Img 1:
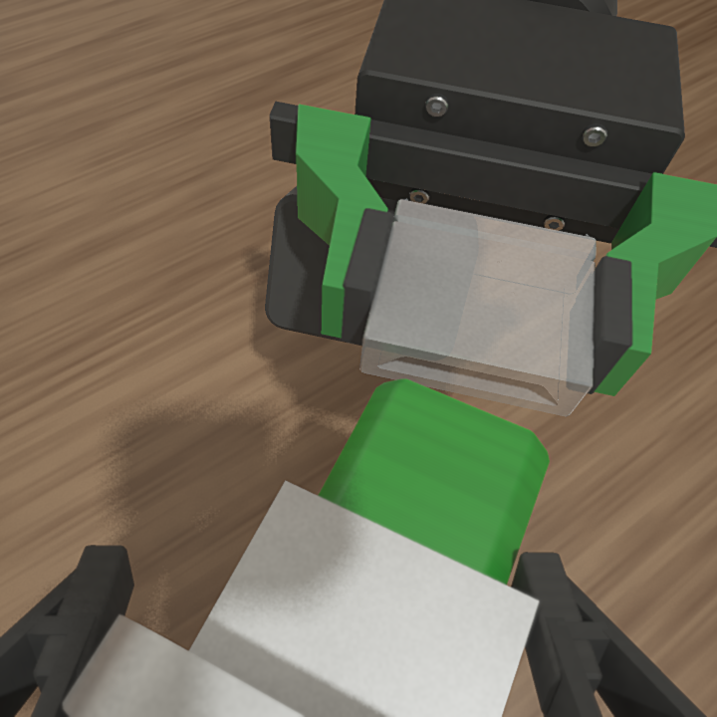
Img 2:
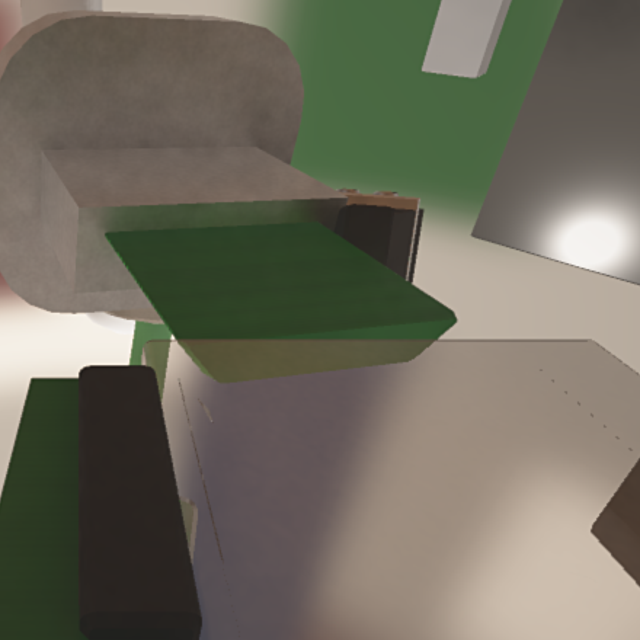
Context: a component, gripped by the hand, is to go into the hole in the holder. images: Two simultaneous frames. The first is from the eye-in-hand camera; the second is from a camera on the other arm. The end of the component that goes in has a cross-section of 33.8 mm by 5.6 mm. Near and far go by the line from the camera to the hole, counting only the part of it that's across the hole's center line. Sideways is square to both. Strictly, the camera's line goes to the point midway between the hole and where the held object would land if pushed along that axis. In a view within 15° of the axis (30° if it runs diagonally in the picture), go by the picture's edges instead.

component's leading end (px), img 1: [464, 411]
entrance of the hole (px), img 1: [469, 379]
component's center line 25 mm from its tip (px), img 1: [409, 535]
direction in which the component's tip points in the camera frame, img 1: [0.44, -0.76, 0.48]
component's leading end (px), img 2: [325, 352]
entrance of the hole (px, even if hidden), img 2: [352, 393]
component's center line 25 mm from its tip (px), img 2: [221, 252]
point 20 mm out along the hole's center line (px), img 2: [287, 291]
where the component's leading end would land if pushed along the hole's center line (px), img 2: [351, 393]
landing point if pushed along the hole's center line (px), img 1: [469, 379]
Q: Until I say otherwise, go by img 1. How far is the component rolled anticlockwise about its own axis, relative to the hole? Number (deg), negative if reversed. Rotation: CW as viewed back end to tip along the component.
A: 3
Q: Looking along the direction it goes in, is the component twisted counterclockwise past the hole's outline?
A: Yes.
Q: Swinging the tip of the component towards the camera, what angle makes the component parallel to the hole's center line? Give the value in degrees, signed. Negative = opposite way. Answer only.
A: 2
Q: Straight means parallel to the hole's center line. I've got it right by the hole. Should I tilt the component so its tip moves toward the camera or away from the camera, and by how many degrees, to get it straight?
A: Tip toward the camera, 2°
